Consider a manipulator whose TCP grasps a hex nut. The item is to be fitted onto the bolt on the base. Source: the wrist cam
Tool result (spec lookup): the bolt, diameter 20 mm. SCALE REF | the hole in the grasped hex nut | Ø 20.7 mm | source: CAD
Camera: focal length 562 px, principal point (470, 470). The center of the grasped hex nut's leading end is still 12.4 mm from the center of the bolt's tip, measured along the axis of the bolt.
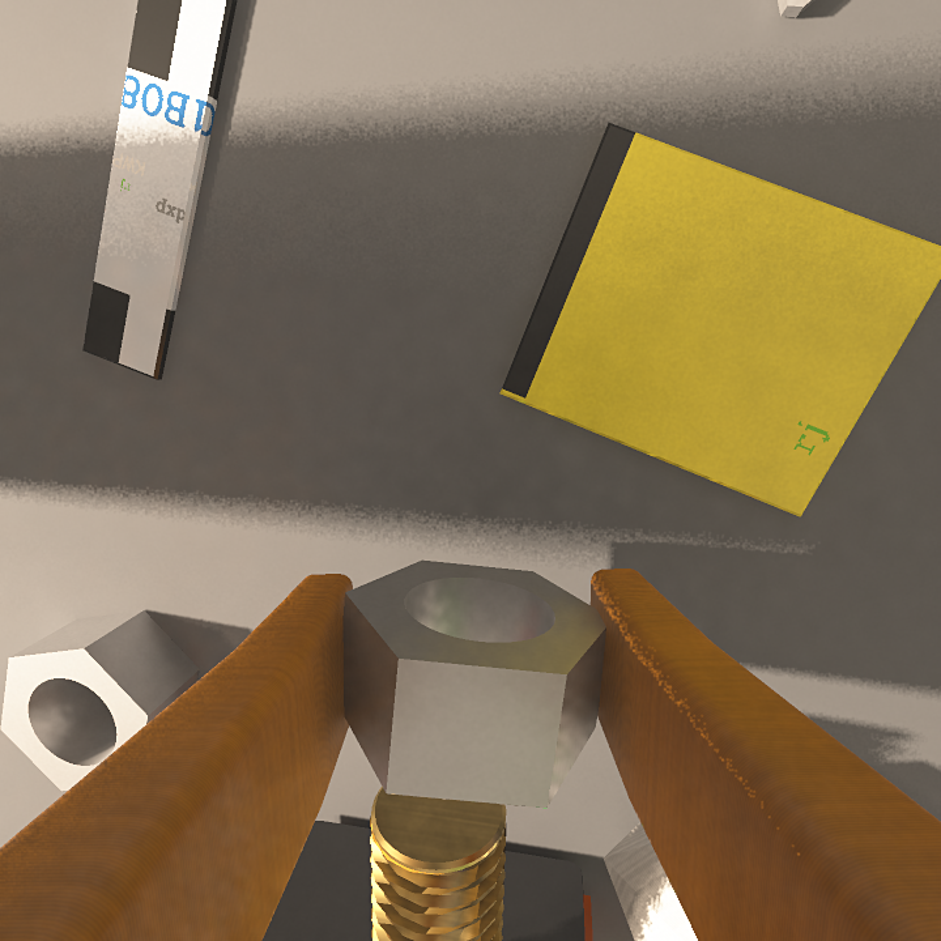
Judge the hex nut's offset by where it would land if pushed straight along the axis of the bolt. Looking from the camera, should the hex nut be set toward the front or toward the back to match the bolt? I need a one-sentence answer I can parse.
It should be set toward the front.
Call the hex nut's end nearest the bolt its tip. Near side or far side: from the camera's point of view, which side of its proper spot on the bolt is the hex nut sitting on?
Far side
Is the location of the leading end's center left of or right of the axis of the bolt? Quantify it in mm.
3.6 mm right
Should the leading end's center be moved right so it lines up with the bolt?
No
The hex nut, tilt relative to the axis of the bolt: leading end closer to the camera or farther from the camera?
Closer
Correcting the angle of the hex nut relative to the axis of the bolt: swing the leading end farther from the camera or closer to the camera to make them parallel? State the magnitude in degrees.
3° farther
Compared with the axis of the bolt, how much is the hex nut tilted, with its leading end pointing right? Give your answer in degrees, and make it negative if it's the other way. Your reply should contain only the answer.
-5
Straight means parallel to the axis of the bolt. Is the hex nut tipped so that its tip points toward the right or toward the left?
Its tip points toward the left.
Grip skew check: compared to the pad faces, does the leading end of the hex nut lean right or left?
Left
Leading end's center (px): (466, 717)
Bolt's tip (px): (439, 805)
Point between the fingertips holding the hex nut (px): (472, 639)
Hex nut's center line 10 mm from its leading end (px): (474, 652)
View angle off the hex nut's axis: 56°
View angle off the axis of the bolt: 46°
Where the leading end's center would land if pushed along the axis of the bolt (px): (464, 791)
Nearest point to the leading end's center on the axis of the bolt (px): (440, 729)
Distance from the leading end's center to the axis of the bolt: 4.5 mm
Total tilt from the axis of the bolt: 5°
